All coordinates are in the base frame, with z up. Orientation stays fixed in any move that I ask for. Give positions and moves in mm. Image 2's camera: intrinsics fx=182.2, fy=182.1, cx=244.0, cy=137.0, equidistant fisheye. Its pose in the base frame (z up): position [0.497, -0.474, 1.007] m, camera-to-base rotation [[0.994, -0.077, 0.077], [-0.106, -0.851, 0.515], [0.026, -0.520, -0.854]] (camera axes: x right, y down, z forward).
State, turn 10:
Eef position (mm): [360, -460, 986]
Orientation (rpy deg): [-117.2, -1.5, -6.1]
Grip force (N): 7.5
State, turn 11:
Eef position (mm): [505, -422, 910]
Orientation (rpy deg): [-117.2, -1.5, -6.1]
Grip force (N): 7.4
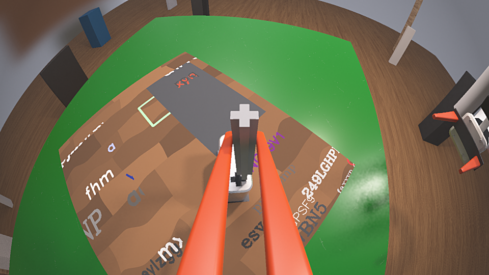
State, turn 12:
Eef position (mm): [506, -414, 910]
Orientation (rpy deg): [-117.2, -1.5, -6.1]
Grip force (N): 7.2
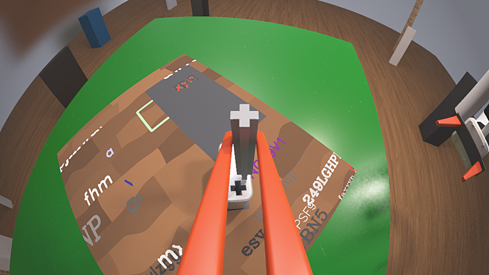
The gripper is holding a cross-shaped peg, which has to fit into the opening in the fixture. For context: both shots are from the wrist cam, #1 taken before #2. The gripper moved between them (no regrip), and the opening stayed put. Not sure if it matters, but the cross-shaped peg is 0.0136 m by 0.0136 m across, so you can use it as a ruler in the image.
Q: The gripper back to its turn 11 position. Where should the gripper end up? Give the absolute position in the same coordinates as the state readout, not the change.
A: [505, -422, 910]
